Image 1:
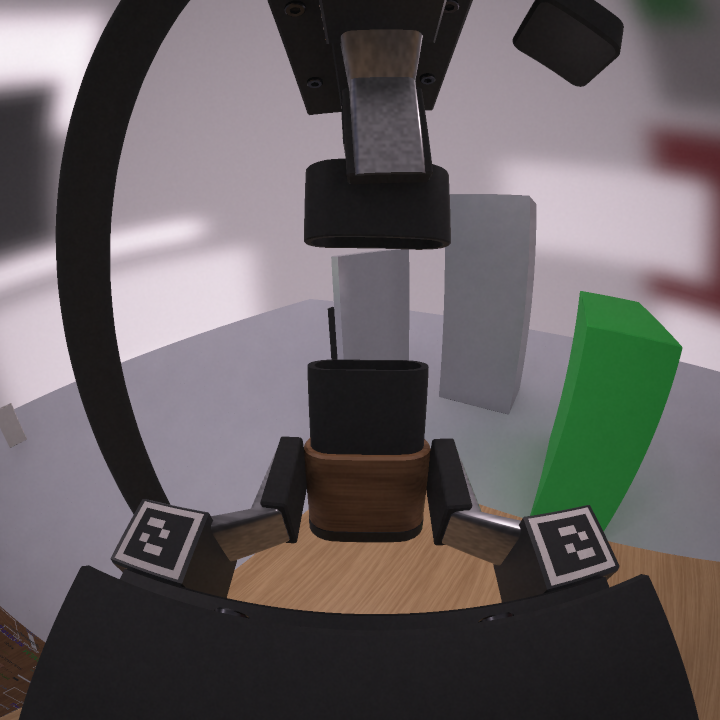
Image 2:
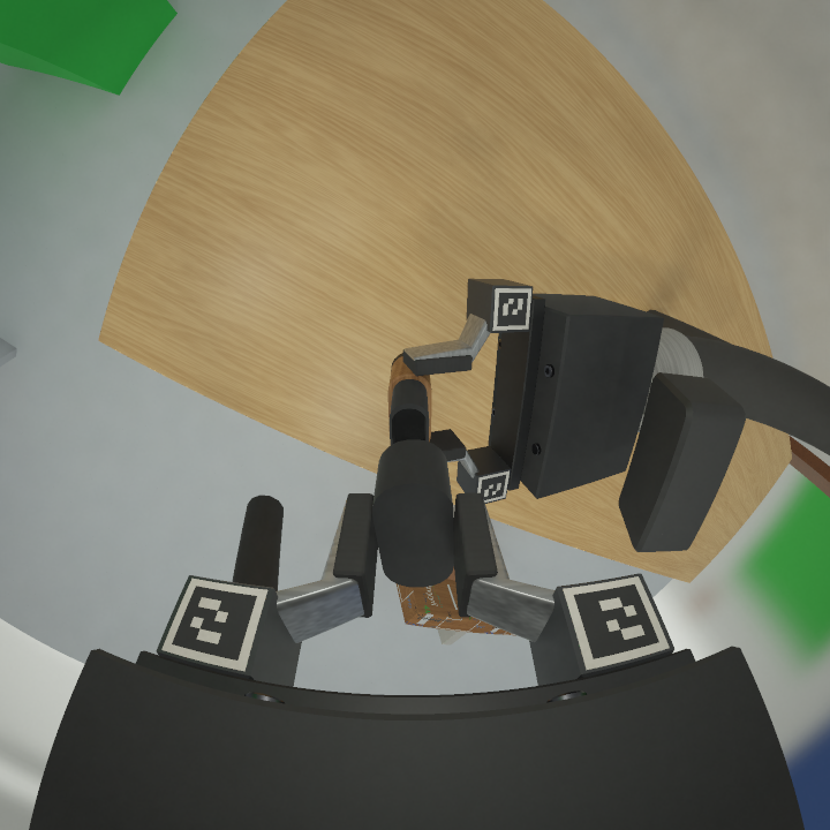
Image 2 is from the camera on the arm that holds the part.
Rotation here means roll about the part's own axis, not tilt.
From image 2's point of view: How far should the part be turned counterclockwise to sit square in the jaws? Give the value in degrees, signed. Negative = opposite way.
-4

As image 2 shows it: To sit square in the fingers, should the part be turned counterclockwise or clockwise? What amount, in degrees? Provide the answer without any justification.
4 deg clockwise
